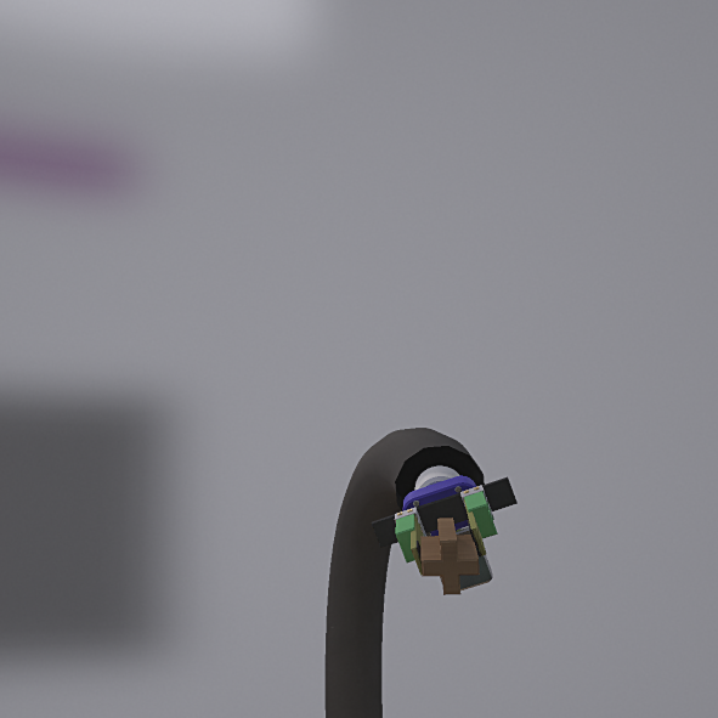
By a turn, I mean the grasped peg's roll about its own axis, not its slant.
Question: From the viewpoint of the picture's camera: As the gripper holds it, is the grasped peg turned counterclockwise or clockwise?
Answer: Clockwise
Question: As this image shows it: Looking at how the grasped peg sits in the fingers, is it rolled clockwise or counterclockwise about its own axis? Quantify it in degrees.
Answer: 16° clockwise
